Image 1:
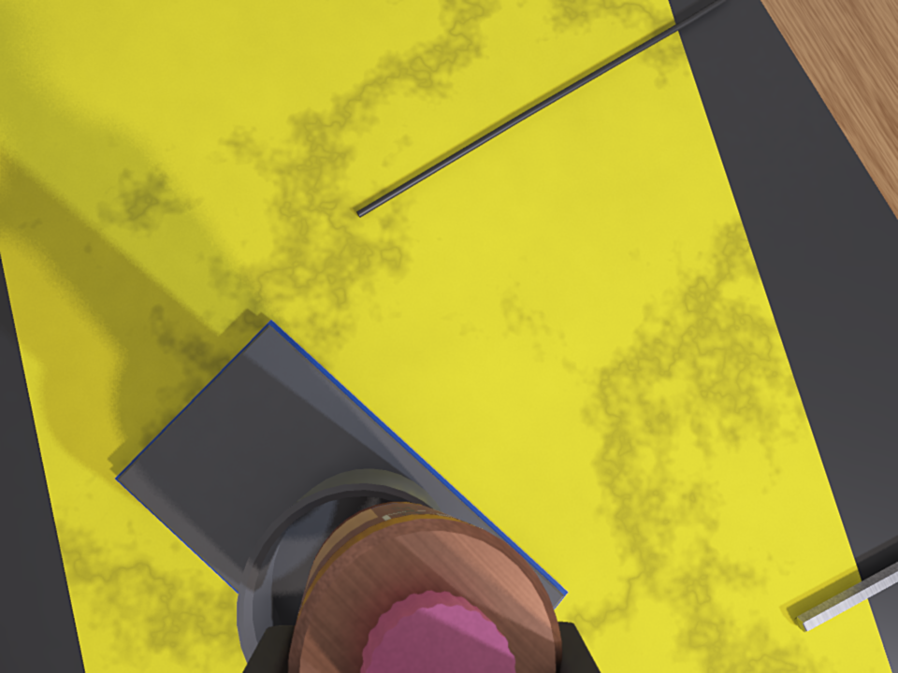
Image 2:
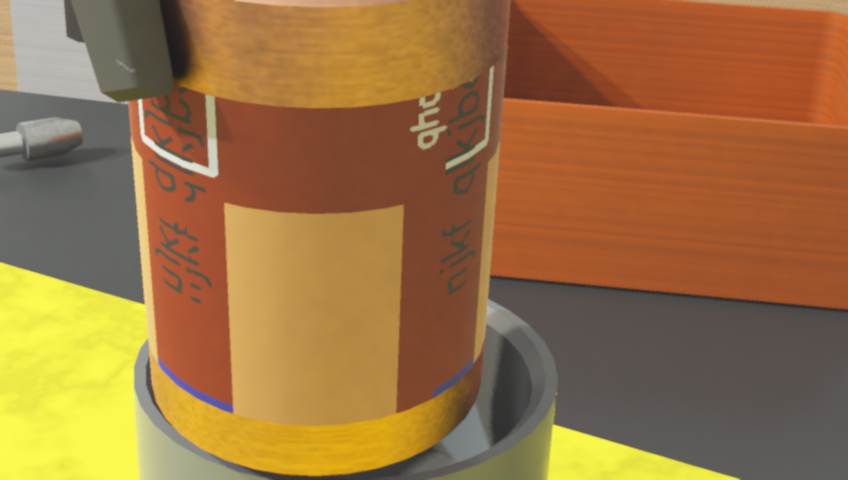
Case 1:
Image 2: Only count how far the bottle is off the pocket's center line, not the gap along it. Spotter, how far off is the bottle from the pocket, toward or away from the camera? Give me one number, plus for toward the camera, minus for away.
+10.1 mm

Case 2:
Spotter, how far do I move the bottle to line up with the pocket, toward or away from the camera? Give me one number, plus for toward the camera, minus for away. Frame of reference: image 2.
-10.1 mm

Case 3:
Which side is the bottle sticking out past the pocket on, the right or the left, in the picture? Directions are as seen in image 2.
left

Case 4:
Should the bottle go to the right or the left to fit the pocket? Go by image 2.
It should go to the right.

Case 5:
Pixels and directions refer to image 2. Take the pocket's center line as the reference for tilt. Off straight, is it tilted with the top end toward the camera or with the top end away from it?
Top toward

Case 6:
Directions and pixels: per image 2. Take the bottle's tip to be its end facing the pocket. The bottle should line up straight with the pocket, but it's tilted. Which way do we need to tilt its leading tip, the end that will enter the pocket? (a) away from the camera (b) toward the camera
b

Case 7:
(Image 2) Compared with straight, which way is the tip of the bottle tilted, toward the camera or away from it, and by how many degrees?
Away from the camera, 6°
